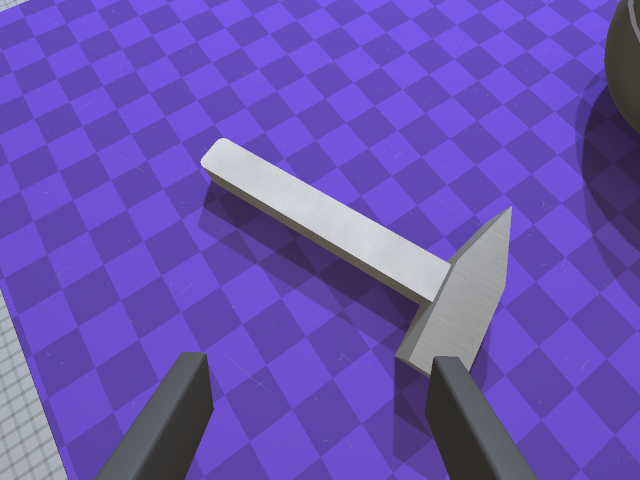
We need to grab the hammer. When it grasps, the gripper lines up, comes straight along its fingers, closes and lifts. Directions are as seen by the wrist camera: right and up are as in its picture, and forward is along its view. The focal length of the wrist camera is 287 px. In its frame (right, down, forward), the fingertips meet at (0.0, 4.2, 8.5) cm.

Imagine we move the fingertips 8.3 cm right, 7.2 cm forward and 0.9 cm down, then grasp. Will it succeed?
No
